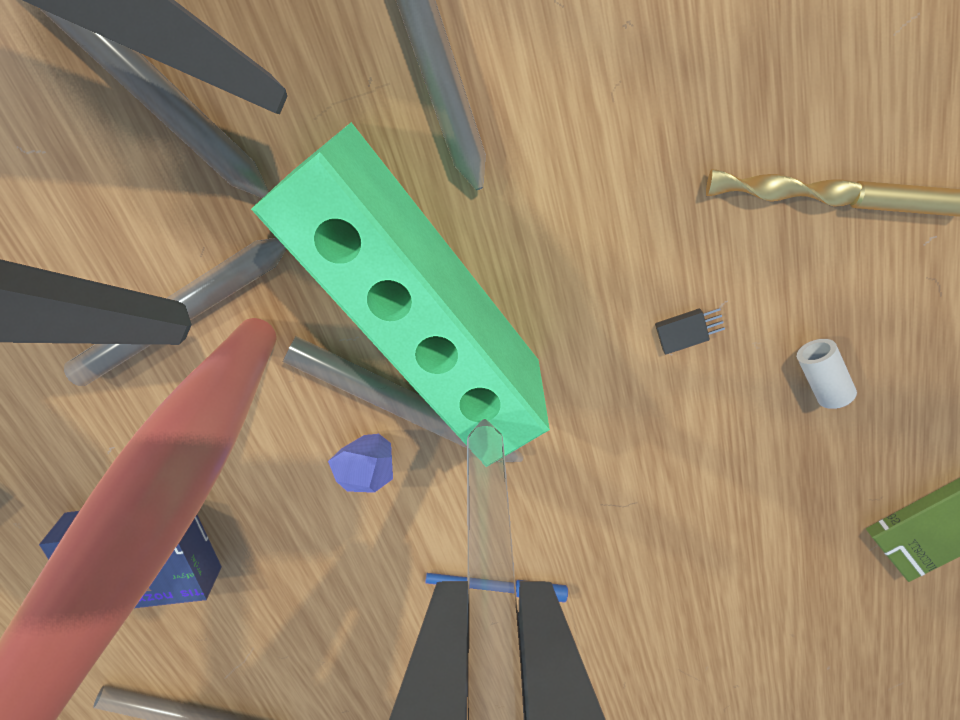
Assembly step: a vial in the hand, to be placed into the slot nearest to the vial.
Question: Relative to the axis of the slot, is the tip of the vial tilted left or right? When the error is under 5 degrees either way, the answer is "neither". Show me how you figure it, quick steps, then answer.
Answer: Tip at [484, 422]
50 mm back along its center line: [489, 551]
If it were straight, that would be at [485, 551]
The difference has a component of 4.1 px right
At about 4.57 px/mm, that's 4.1 / 4.57 = 0.9 mm
Its rear end leans asin(0.9 / 50) = 1° that way, so its tip points left
Final answer: neither

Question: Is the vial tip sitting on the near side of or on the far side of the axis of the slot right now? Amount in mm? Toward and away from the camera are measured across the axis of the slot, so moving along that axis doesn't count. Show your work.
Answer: Tip at [484, 422], slot at [480, 405]
Gap along the axis ≈ 2.3 mm
Pushed straight in, it lands at [484, 418]
Its miss has a component of 13.1 px to the far side
Scale that way ≈ 2.93 px/mm
Offset = 13.1 / 2.93 = 4.5 mm
Final answer: 4.5 mm to the far side

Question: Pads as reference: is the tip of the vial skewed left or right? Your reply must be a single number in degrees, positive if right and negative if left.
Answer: -1

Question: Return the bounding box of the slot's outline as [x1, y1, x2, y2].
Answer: [459, 387, 500, 422]

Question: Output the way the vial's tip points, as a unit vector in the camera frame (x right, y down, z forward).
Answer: [-0.02, -0.48, 0.88]

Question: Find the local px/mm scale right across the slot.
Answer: 3.5
